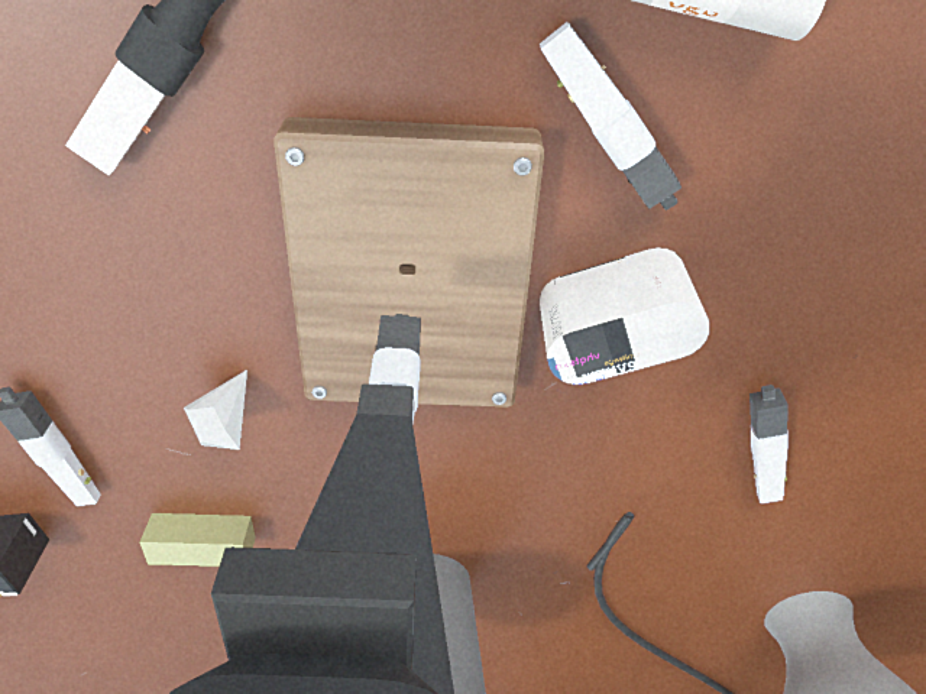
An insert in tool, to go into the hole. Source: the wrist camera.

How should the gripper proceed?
It's lined up and straight, so push it straight in.

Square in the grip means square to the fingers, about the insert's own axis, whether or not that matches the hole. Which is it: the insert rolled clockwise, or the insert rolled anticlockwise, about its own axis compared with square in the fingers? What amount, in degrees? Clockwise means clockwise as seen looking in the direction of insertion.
Can't tell exactly from this view: somewhere between 4° clockwise and 24° anticlockwise. I'd look again from closer, or from another side.

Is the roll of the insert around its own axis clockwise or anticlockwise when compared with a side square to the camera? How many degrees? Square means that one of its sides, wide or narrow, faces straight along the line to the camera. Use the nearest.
Hard to tell from this view: somewhere between 7° clockwise and 21° anticlockwise. I'd look again from closer, or from another side.
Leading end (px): (402, 318)
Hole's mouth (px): (407, 269)
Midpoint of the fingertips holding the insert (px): (387, 413)
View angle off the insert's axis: 36°
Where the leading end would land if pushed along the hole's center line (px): (407, 269)
